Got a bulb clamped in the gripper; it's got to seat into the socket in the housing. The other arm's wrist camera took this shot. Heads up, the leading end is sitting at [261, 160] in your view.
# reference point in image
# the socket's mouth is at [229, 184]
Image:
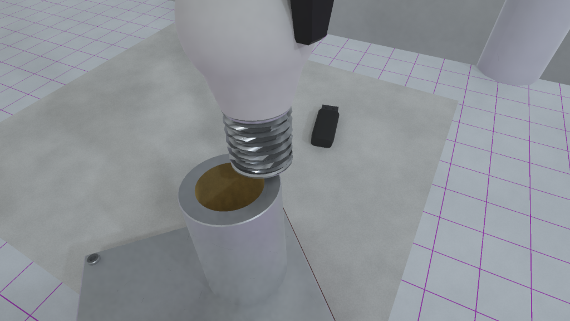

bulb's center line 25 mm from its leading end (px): [256, 104]
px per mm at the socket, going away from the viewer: 1.8

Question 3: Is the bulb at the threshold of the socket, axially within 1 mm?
yes
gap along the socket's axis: 0.1 cm
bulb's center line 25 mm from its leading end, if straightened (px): [255, 107]
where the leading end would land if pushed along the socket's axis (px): [262, 161]

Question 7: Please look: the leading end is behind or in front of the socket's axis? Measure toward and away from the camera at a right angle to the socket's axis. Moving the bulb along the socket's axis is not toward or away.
behind

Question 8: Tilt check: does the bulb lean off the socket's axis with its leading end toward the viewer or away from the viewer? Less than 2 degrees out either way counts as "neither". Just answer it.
toward

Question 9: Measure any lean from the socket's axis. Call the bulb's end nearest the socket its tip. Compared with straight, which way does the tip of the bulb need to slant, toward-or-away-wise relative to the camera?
Away from the camera

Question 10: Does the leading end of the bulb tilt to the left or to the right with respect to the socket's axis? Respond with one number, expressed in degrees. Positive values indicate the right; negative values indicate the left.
-1
